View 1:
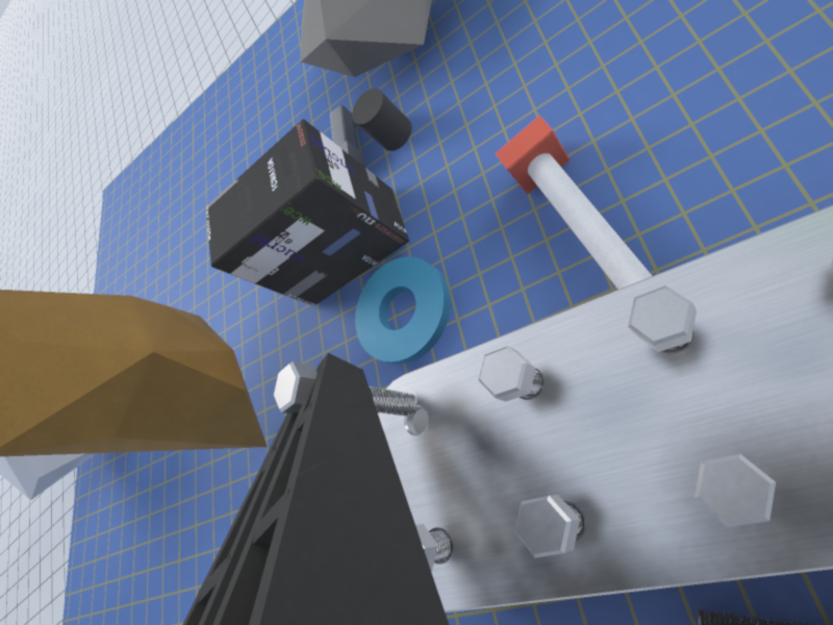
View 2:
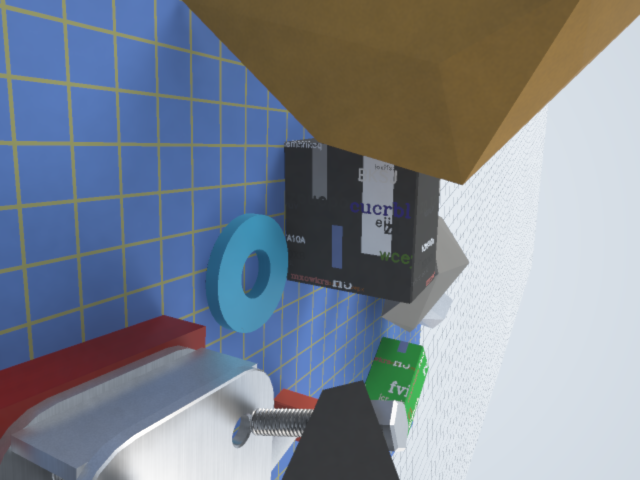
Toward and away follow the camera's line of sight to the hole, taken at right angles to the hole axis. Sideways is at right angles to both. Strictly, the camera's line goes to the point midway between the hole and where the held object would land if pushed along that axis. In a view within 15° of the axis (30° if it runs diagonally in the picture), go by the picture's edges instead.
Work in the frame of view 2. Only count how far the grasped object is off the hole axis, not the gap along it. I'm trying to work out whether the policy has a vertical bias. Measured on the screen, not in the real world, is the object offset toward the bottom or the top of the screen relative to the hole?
Top

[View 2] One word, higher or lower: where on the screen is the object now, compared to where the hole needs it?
higher

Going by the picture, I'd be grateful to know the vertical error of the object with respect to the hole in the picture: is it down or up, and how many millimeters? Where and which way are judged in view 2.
Up, 2.7 mm

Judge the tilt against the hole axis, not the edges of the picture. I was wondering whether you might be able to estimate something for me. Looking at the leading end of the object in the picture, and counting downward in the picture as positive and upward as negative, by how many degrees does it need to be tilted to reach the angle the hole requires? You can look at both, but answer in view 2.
-14.0°

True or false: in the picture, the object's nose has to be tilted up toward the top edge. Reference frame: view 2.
True

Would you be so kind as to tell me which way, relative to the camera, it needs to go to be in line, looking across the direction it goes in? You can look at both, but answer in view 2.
Toward the camera
